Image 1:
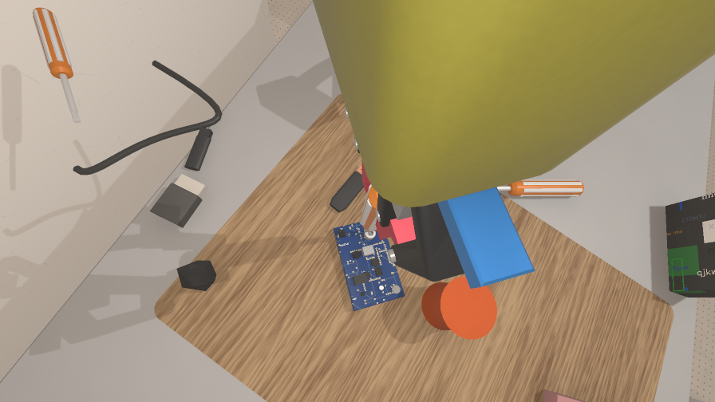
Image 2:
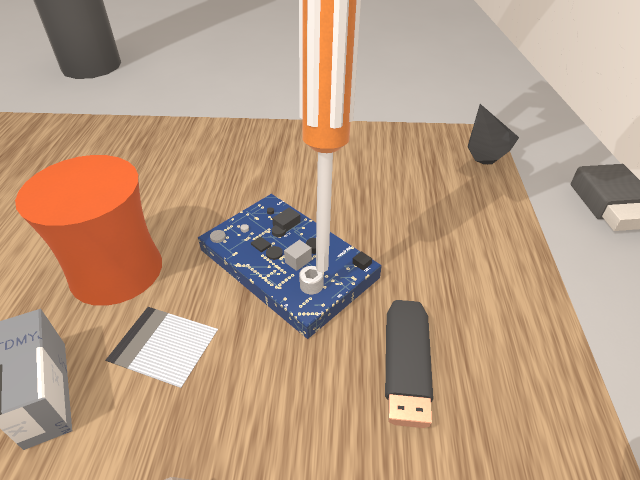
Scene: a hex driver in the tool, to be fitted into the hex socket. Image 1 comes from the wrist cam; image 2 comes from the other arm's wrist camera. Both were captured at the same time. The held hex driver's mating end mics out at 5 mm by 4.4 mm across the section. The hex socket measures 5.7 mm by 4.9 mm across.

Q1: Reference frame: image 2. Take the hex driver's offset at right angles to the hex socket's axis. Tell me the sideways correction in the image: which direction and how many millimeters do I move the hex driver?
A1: Left, 4.3 mm
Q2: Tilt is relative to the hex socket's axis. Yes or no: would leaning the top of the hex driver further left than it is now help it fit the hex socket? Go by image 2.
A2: yes
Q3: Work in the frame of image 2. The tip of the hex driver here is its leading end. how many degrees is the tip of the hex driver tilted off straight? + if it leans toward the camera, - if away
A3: +8°
